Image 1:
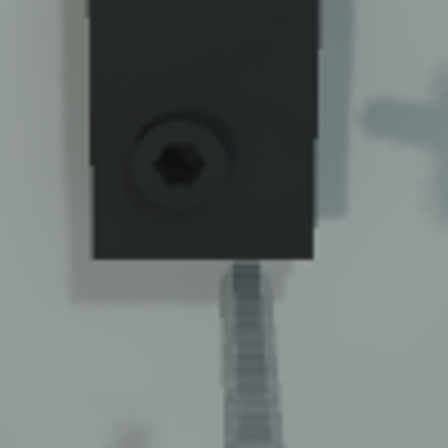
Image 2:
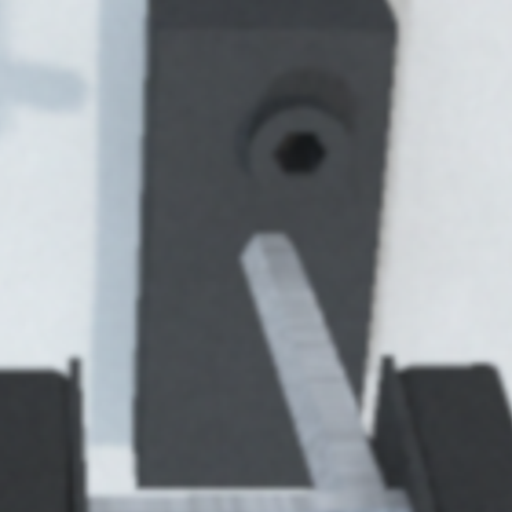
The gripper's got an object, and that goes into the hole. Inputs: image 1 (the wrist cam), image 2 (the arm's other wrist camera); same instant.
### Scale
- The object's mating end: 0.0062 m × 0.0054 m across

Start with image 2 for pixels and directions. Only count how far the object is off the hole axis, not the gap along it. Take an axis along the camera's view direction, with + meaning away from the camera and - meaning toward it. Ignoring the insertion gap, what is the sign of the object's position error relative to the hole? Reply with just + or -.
-
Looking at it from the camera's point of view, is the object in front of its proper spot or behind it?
front
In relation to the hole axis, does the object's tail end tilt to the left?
No
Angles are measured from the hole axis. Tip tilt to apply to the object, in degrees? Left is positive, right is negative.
-3°
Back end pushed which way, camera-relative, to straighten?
Away from the camera.
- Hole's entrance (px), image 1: [180, 165]
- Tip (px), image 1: [245, 279]
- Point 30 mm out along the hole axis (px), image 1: [182, 254]
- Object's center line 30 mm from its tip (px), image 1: [253, 434]
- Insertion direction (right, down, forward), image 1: [-0.01, -0.32, 0.95]
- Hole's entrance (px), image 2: [300, 154]
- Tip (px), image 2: [269, 255]
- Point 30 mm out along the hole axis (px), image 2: [332, 271]
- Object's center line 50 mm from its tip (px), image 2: [339, 450]
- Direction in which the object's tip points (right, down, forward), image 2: [0.00, -0.26, 0.96]
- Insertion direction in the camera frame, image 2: [0.01, -0.41, 0.91]
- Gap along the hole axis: 31.3 mm
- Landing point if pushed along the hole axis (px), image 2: [242, 134]
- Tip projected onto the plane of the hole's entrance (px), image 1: [235, 184]
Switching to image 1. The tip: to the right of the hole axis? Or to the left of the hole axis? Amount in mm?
Right, 7.3 mm
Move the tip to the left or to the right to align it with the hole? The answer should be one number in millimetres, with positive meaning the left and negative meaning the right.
7.3
